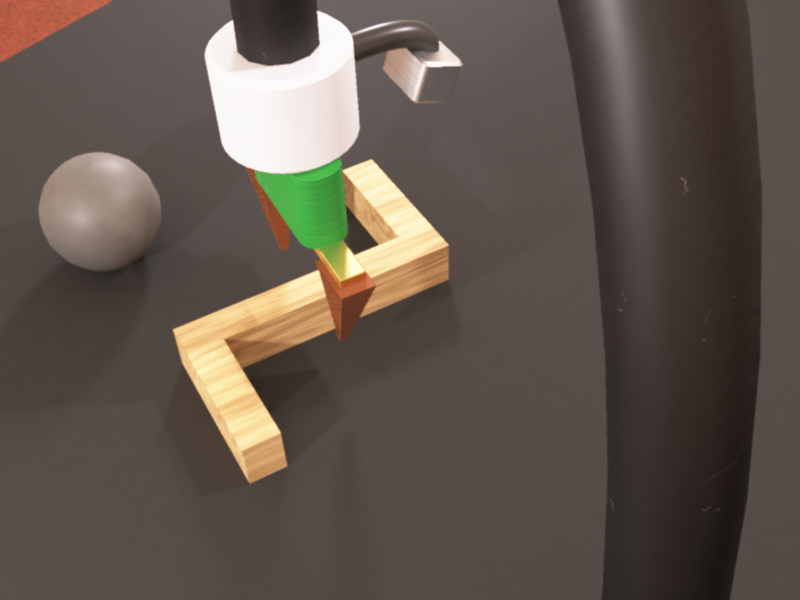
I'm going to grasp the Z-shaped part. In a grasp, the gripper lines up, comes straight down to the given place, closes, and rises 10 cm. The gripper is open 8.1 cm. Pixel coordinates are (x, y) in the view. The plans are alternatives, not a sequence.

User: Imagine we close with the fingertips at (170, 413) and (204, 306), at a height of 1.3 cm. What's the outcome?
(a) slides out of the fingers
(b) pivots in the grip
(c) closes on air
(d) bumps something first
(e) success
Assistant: a

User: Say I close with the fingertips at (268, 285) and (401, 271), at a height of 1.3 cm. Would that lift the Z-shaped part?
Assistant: No
